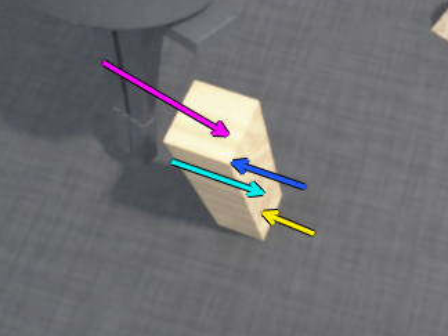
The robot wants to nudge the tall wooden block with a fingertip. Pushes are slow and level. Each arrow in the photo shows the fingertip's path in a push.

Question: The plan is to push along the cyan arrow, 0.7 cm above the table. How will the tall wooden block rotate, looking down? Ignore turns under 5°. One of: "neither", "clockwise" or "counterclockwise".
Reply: clockwise
